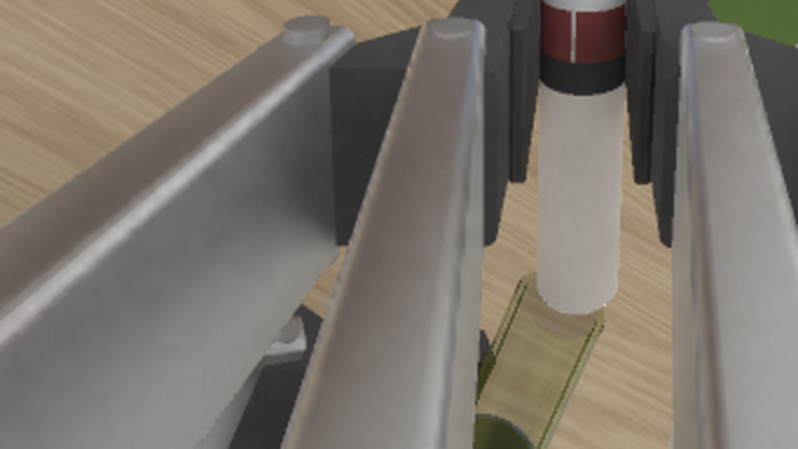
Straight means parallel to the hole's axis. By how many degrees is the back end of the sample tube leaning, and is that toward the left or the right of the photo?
20°, toward the left.
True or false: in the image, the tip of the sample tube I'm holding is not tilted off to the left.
True
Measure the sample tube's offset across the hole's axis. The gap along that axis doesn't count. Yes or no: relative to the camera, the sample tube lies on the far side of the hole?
No
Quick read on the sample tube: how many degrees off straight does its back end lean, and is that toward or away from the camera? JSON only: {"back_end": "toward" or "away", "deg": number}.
{"back_end": "toward", "deg": 5}
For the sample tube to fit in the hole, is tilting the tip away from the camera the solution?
No
